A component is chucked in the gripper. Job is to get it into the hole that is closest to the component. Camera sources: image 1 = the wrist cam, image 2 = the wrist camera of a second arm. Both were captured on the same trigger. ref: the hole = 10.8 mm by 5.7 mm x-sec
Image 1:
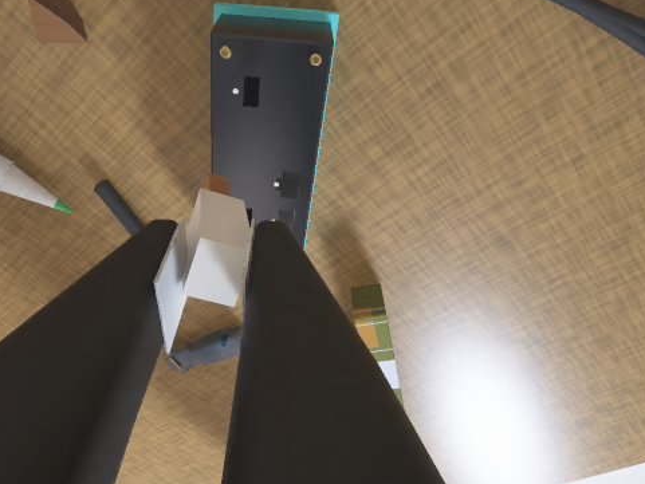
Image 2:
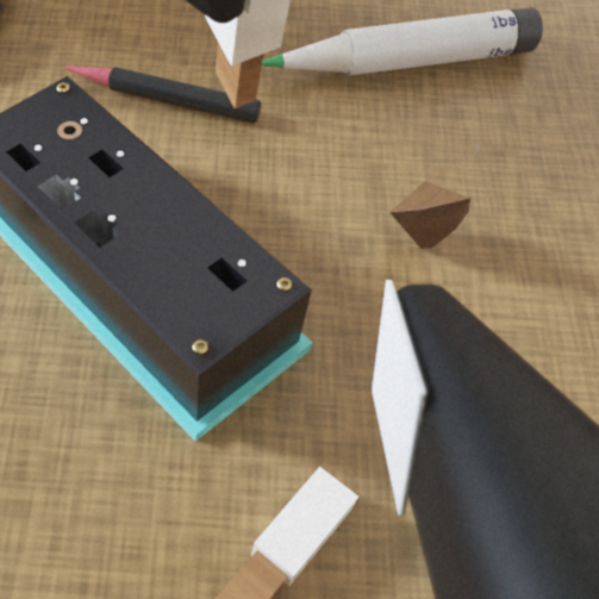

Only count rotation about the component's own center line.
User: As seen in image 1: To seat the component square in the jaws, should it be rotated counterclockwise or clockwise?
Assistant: counterclockwise
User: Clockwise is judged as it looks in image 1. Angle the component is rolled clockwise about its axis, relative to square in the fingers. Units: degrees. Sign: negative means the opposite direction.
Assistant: +21
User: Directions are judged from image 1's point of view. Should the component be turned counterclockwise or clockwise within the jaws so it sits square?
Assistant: counterclockwise
